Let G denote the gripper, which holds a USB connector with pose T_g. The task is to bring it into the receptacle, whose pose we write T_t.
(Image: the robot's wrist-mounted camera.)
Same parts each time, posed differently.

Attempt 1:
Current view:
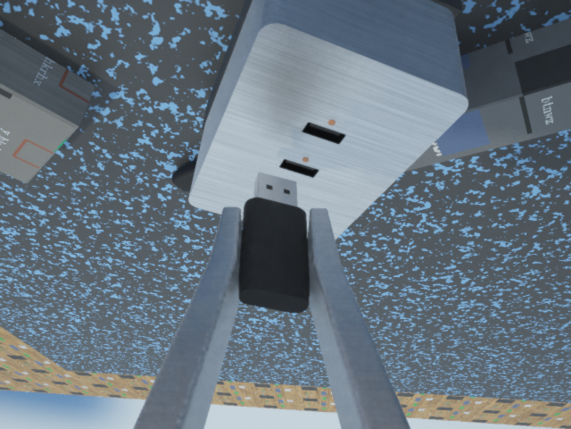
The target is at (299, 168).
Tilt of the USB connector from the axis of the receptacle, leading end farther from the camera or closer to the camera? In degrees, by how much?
Farther, 11 degrees
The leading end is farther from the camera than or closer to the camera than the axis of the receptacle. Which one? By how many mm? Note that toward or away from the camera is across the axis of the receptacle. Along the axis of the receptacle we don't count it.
Closer, 6.1 mm
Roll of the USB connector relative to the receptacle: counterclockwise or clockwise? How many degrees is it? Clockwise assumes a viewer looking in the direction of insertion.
Counterclockwise, 2 degrees

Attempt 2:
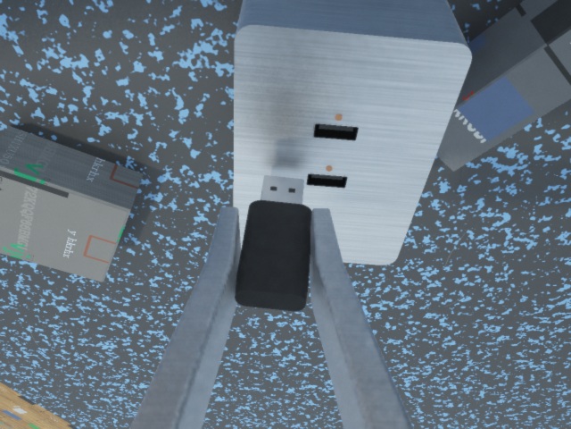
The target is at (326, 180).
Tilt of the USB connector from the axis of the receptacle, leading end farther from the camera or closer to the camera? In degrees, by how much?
0 degrees
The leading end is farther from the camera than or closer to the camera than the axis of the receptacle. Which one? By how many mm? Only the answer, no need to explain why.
Closer, 3.2 mm
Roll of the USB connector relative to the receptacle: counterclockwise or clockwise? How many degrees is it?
0 degrees

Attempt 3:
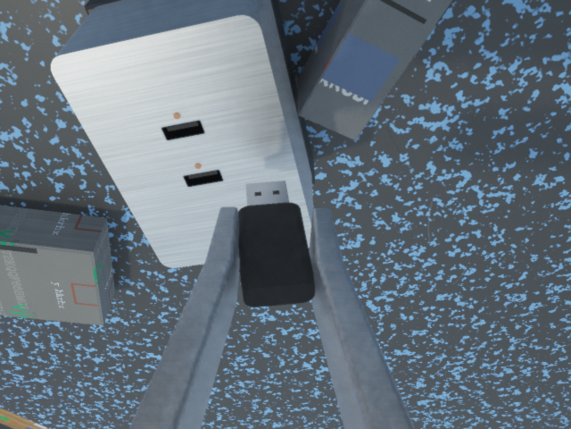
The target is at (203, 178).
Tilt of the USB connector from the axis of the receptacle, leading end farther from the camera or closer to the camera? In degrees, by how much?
Farther, 3 degrees
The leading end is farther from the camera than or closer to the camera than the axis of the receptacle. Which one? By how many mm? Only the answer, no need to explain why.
Closer, 7.7 mm
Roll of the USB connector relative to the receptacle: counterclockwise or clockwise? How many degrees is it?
Clockwise, 11 degrees

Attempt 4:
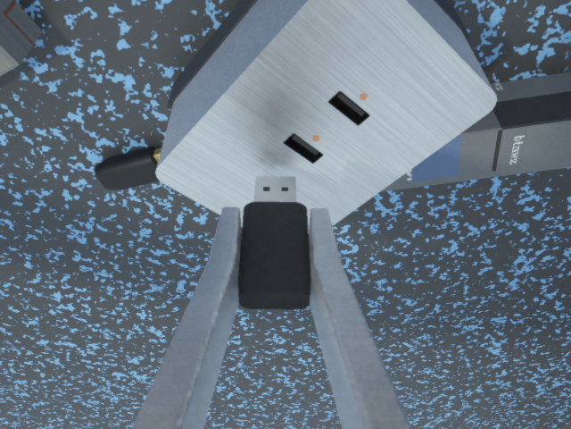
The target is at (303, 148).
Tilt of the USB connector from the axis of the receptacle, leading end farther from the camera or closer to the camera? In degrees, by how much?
0 degrees
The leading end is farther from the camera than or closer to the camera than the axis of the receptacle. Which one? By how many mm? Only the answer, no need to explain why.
Farther, 8.0 mm
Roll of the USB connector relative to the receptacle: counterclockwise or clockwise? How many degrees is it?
Counterclockwise, 40 degrees

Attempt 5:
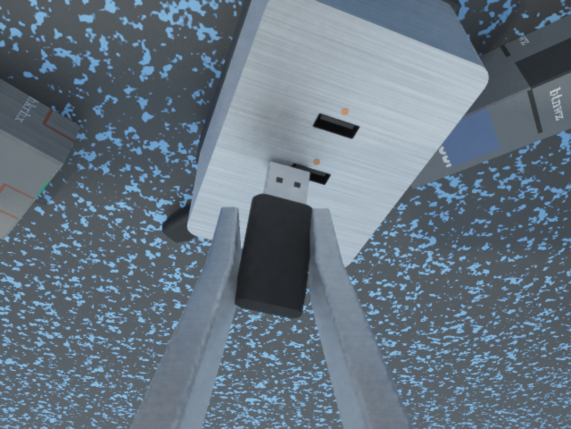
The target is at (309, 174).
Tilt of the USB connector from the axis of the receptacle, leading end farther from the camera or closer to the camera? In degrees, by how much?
Closer, 13 degrees
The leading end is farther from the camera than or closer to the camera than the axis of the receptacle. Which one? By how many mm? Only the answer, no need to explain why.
Closer, 2.6 mm
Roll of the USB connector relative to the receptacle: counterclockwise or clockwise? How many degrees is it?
Counterclockwise, 4 degrees

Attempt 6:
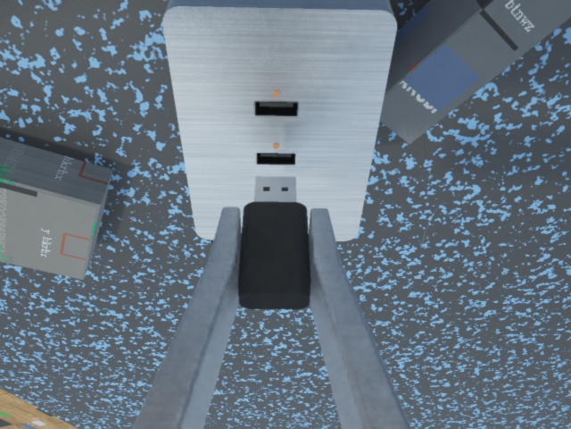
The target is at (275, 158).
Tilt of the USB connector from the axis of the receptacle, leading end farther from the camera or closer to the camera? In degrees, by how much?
0 degrees
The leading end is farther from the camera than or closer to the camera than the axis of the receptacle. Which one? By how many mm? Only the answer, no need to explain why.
0.0 mm
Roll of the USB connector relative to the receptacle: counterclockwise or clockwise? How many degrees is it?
0 degrees

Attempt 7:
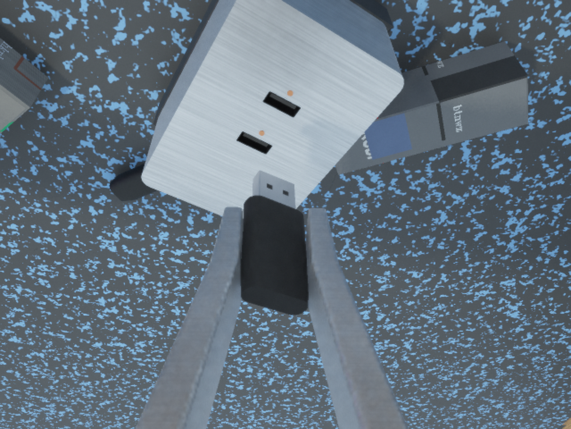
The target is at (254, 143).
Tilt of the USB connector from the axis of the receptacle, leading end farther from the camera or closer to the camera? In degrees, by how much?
Closer, 1 degree
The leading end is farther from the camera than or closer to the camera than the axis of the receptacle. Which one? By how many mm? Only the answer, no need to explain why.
Closer, 8.9 mm
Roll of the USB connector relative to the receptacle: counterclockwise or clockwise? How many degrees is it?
Counterclockwise, 2 degrees

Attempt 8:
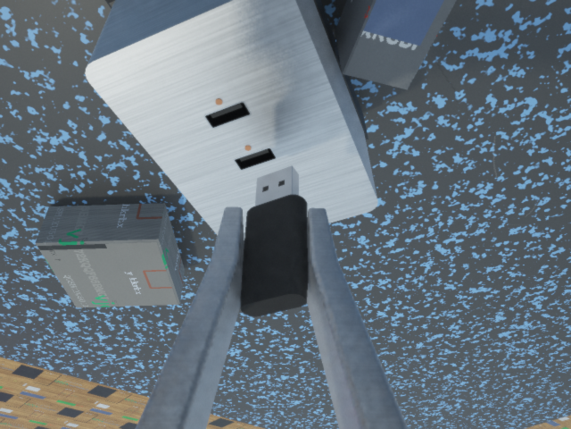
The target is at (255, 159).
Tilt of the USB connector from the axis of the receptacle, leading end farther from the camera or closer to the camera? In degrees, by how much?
Closer, 3 degrees
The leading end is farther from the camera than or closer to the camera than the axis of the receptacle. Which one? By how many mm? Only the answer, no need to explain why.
Closer, 2.3 mm
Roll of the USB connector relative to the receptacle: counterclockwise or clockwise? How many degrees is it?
Counterclockwise, 6 degrees
